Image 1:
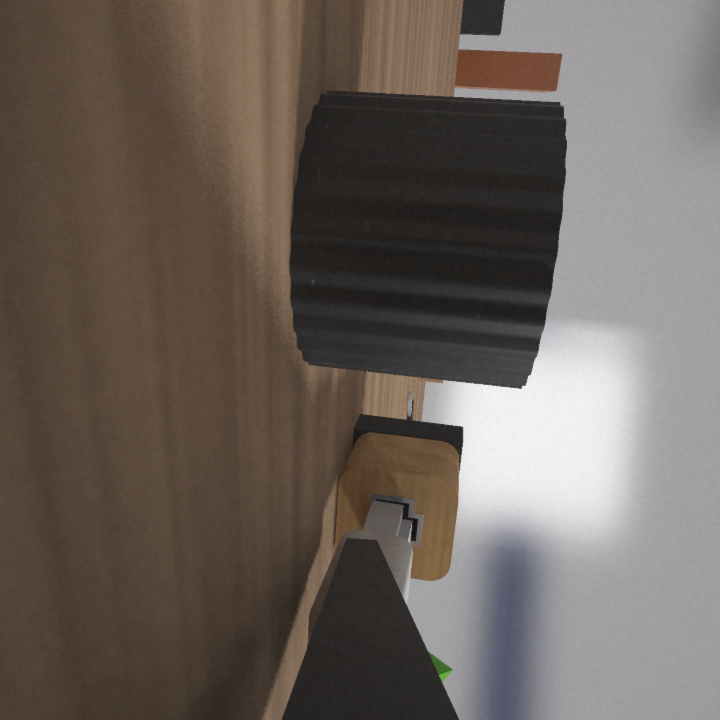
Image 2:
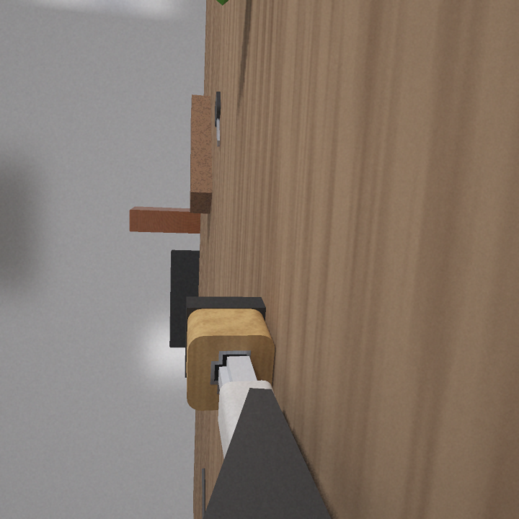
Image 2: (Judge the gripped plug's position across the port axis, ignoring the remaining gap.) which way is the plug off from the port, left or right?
right
